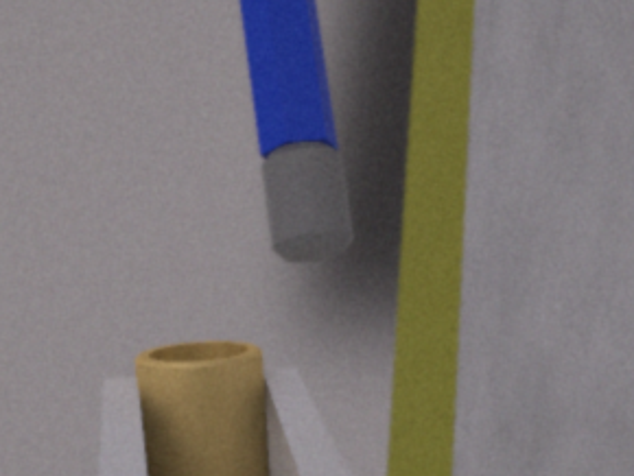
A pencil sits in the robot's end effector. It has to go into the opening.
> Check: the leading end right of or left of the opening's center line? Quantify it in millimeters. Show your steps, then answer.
Leading end at [313, 254], opening at [198, 351]
Gap along the axis ≈ 11.9 mm
Pushed straight in, it lands at [320, 376]
Its miss has a component of 119.8 px right
Scale that way ≈ 9.65 px/mm
Offset = 119.8 / 9.65 = 12.4 mm
Answer: 12.4 mm right
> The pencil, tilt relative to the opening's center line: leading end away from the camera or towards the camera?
Towards
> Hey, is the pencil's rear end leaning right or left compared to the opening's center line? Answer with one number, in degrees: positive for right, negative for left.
-4
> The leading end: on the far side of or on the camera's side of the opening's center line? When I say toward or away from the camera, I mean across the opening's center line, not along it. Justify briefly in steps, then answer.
Leading end at [313, 254], opening at [198, 351]
Gap along the axis ≈ 11.9 mm
Pushed straight in, it lands at [320, 376]
Its miss has a component of 31.7 px towards the camera
Scale that way ≈ 1.83 px/mm
Offset = 31.7 / 1.83 = 17.3 mm
Answer: Camera's side
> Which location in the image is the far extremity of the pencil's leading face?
[313, 261]
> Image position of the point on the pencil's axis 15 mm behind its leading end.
[293, 108]
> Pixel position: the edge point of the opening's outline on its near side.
[196, 361]
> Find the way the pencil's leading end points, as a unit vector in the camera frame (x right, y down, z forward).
[0.11, 0.96, -0.24]
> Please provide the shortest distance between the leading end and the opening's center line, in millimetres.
21.3
